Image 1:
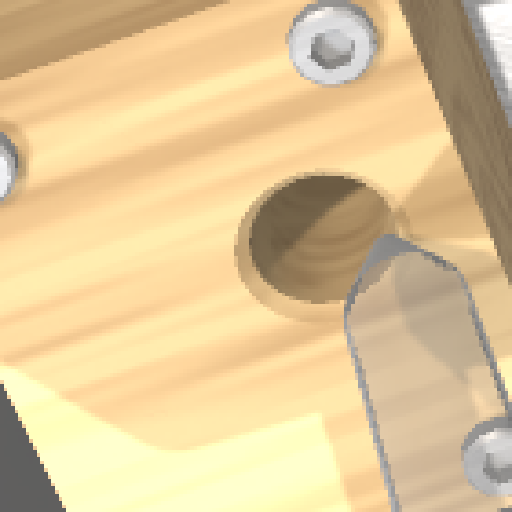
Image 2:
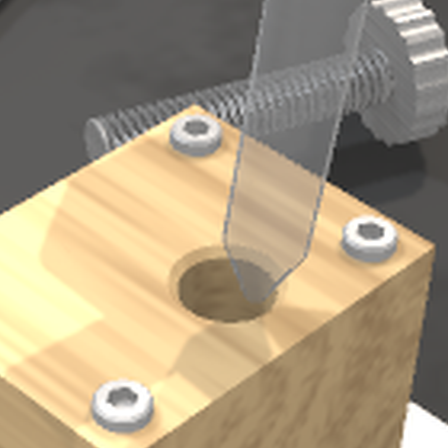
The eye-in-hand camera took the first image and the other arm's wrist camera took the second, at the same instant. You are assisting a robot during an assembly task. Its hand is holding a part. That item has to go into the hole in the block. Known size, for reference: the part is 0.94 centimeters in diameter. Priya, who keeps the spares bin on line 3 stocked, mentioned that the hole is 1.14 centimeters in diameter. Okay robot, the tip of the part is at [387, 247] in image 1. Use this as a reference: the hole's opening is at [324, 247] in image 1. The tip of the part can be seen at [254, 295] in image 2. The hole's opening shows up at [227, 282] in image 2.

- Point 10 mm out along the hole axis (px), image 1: [325, 326]
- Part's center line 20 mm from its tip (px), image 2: [282, 160]
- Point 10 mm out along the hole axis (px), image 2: [232, 212]
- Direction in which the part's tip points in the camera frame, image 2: [-0.10, 0.61, 0.79]
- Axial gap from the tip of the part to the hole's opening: 1.6 mm
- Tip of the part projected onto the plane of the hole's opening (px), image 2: [253, 306]
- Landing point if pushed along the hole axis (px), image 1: [386, 235]
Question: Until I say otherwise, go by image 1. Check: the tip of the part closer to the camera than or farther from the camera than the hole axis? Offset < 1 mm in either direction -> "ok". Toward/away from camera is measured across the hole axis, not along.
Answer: ok
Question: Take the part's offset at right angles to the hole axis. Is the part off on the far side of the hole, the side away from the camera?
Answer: No
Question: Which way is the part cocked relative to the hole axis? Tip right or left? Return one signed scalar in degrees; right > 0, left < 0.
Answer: -8
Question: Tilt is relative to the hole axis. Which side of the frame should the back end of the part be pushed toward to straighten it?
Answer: Left
